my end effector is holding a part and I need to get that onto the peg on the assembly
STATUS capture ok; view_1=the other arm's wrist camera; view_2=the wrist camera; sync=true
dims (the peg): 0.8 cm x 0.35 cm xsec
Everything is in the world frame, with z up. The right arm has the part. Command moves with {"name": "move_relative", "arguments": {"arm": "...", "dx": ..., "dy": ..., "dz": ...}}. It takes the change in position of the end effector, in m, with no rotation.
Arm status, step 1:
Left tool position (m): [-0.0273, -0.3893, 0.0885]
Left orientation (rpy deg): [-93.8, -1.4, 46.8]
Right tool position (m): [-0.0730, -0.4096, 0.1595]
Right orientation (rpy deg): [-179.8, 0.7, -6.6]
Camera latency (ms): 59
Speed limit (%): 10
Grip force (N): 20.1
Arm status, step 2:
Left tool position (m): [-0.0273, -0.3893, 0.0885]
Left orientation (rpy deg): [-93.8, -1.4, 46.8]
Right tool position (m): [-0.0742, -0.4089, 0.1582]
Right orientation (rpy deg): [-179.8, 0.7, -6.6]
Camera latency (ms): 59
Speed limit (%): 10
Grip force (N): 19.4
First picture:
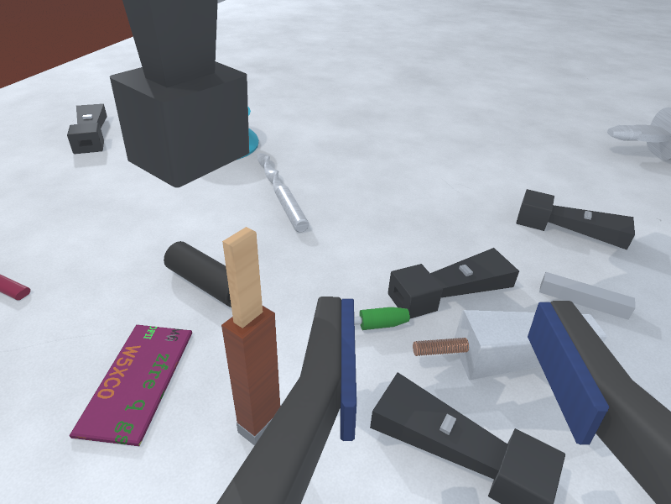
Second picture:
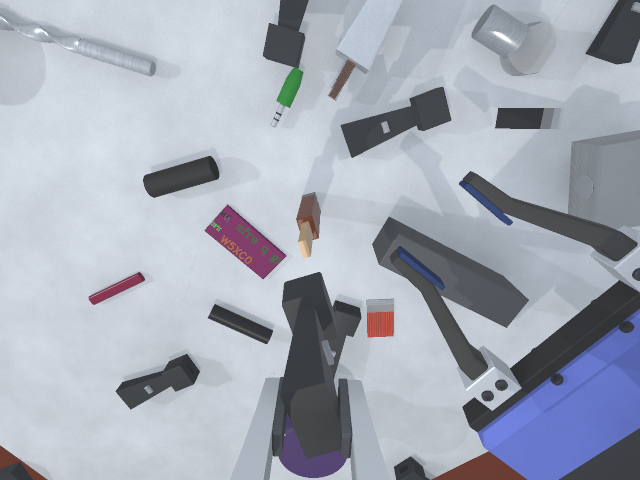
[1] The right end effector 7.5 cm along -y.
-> {"name": "move_relative", "arguments": {"arm": "right", "dx": 0.0000, "dy": -0.0750, "dz": 0.0000}}
